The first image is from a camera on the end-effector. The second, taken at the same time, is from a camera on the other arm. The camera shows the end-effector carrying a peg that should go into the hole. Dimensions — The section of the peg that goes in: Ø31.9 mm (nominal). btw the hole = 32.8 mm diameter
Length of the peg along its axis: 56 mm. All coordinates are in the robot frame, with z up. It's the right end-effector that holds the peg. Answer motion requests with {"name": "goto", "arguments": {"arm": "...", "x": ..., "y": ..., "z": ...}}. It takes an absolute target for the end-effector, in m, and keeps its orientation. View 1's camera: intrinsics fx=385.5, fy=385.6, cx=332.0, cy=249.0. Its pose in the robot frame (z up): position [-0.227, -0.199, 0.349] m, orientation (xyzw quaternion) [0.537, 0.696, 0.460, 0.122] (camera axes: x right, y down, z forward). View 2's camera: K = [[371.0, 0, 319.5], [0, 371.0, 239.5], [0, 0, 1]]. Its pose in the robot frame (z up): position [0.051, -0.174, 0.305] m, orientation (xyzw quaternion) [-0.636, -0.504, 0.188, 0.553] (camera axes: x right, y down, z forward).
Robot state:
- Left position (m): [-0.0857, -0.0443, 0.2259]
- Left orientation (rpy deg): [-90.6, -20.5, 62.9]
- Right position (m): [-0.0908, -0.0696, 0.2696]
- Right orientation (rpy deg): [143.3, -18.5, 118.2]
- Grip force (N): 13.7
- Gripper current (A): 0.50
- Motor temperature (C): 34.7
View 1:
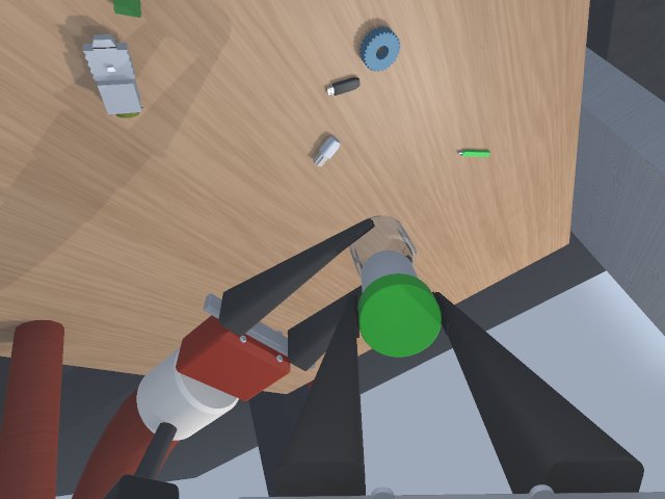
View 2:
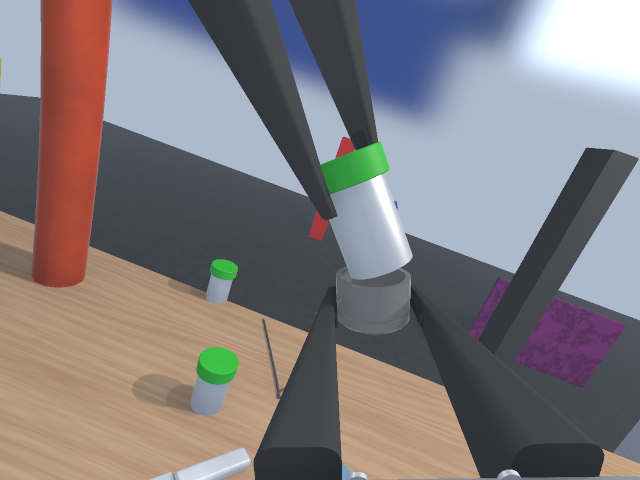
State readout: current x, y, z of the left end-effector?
[-0.0857, -0.0443, 0.2259]

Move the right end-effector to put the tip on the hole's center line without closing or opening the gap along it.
{"name": "goto", "arguments": {"arm": "right", "x": -0.0960, "y": -0.0703, "z": 0.2681}}
